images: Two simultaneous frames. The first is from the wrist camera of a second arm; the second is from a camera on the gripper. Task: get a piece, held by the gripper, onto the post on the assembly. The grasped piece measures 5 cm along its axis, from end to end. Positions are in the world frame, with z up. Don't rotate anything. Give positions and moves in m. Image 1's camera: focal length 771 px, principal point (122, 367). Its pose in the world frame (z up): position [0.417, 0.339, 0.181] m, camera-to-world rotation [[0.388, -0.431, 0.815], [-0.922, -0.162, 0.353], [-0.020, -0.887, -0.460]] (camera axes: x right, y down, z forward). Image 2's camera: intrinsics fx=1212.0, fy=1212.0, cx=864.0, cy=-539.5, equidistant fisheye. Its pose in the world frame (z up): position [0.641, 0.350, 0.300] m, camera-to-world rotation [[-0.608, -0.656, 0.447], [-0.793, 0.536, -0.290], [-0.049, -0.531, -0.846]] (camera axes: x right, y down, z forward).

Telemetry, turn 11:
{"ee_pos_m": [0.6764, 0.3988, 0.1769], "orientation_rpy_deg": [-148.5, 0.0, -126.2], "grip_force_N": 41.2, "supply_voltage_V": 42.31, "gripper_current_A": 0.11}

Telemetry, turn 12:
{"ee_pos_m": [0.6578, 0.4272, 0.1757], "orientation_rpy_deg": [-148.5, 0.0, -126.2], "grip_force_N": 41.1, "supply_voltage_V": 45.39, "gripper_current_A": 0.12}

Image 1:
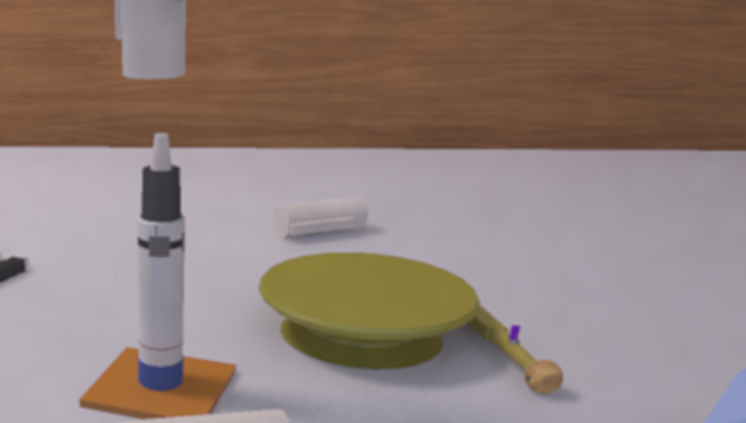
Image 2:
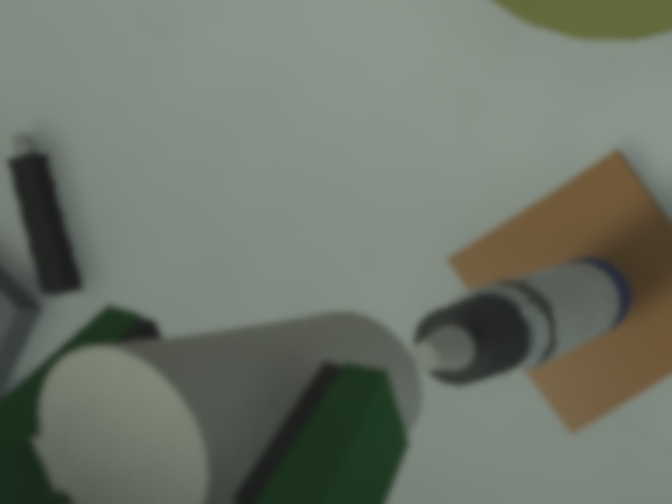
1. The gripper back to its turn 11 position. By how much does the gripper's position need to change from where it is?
[0.0186, -0.0284, 0.0012]
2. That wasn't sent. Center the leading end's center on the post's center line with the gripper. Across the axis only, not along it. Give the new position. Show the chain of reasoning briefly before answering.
Now at [0.6578, 0.4272, 0.1757]
Move by [-0.0003, -0.0027, 0.0000]
x: 0.6578 - 0.0003 = 0.6575
y: 0.4272 - 0.0027 = 0.4245
z: 0.1757 + 0.0000 = 0.1757
Final answer: [0.6575, 0.4245, 0.1757]
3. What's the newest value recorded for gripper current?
0.12 A
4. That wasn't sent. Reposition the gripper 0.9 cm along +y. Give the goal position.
[0.6578, 0.4362, 0.1757]
